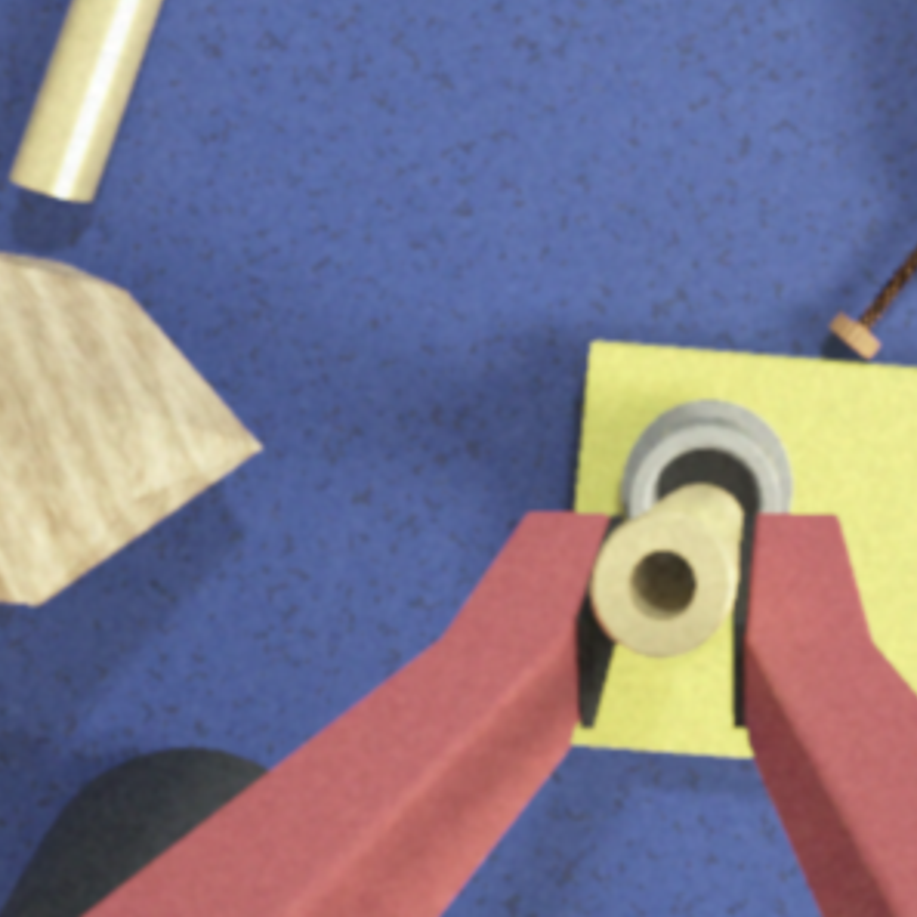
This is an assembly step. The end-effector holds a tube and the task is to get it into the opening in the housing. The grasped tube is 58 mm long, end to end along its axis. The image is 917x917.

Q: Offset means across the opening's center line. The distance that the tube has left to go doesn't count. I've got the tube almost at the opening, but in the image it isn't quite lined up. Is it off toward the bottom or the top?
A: bottom
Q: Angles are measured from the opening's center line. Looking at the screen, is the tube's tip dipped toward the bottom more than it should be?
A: Yes
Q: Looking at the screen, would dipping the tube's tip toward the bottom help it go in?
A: No
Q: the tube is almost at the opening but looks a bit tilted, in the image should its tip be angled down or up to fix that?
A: its tip should be angled up.
